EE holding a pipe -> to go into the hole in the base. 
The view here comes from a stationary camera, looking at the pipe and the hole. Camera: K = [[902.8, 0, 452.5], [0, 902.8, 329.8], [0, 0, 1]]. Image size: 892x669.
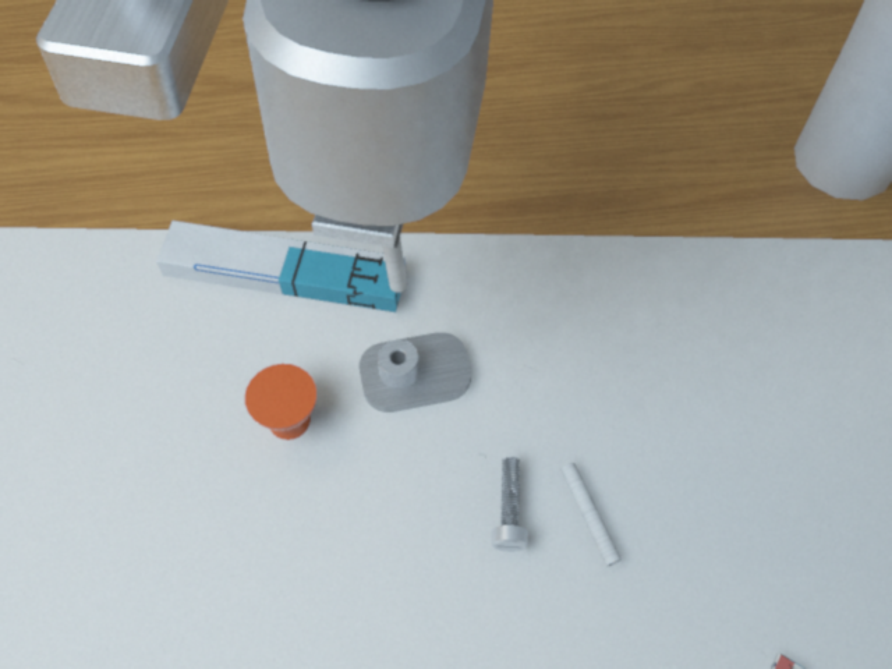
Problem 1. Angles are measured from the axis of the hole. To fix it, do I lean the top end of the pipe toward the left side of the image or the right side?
Right side

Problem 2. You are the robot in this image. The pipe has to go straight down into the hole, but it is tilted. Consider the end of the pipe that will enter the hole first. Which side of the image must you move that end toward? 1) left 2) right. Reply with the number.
1

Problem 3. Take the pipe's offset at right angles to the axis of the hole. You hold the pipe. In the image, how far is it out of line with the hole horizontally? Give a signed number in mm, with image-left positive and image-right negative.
-2.8 mm

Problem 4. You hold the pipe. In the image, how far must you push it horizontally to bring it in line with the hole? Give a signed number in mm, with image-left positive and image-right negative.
+2.8 mm

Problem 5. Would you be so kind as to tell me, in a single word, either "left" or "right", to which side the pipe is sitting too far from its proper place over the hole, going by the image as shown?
right

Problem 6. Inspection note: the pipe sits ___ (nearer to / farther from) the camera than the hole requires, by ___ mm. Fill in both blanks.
Farther from, 3.3 mm

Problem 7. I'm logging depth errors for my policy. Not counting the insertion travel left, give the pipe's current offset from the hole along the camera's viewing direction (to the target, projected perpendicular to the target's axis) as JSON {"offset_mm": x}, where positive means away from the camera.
{"offset_mm": 3.3}

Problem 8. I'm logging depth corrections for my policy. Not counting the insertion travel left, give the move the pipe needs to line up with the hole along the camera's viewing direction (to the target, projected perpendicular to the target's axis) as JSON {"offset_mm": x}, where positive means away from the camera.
{"offset_mm": -3.3}

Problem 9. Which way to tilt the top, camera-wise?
Away from the camera.

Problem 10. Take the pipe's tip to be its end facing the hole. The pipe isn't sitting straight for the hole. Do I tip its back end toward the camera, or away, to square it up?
Away
